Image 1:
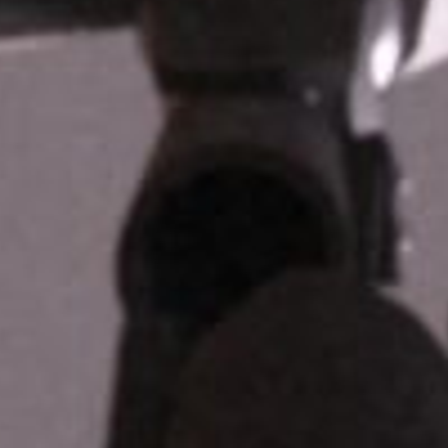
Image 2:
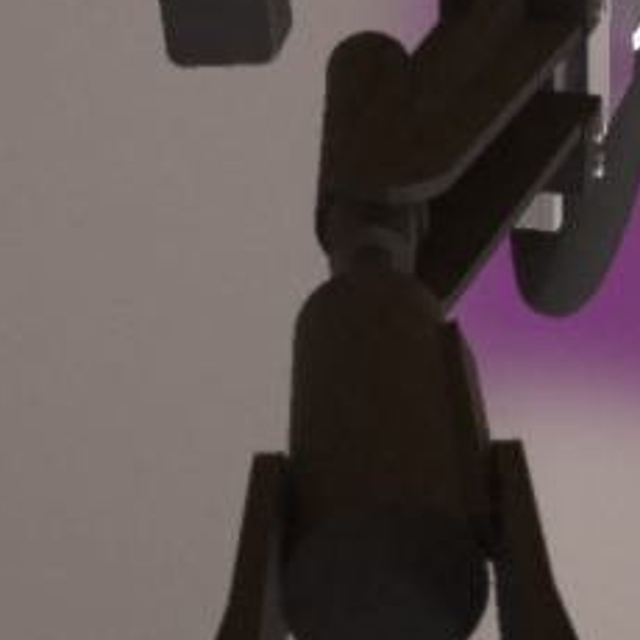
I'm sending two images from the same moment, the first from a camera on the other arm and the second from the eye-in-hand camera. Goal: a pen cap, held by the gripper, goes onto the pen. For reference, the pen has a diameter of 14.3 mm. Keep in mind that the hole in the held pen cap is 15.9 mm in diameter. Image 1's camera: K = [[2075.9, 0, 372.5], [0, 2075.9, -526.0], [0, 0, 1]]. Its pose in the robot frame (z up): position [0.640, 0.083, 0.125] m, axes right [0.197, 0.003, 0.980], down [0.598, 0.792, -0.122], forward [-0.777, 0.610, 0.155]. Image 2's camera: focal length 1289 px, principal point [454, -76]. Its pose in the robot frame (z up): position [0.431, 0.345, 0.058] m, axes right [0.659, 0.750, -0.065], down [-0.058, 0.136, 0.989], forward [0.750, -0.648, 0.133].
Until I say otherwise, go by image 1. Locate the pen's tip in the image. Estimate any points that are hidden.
[313, 330]
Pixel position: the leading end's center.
[234, 266]
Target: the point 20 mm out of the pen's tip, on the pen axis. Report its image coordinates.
[309, 263]
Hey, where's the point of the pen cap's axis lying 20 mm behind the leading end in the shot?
[239, 219]
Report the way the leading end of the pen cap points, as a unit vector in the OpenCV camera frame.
[0.04, -0.16, -0.99]
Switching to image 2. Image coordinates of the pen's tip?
[372, 296]
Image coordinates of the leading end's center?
[370, 335]
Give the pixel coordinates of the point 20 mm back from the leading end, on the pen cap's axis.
[376, 431]
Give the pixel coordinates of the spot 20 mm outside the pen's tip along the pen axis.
[372, 376]
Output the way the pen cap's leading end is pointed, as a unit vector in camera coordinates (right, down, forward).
[-0.10, -0.23, 0.97]
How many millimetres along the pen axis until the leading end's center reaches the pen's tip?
20.4 mm
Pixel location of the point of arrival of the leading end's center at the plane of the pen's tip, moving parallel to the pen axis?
[370, 258]
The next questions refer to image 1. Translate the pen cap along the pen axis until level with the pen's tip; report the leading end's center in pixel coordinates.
[228, 335]
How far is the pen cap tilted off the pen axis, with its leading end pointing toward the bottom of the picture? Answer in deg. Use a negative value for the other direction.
-2
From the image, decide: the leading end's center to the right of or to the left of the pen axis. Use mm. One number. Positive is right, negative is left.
-6.1
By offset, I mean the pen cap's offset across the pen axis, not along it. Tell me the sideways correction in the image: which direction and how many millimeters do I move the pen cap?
Right, 6.1 mm
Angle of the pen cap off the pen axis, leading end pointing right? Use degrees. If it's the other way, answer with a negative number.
0
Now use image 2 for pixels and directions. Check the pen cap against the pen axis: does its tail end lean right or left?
Right
